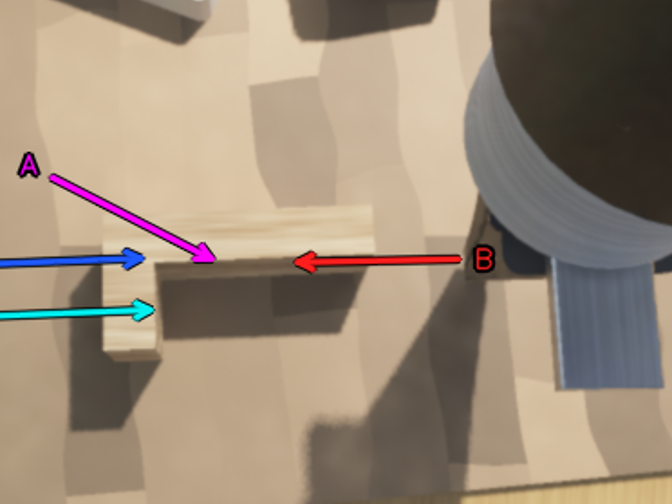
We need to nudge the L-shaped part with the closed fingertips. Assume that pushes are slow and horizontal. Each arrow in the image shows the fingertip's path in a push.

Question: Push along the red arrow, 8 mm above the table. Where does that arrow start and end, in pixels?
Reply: From [458, 259] to [298, 262]

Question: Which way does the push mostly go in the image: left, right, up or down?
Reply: left

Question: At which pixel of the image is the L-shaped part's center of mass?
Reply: [214, 260]

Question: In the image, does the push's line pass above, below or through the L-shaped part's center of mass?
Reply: Through it

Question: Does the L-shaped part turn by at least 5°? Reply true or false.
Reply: false
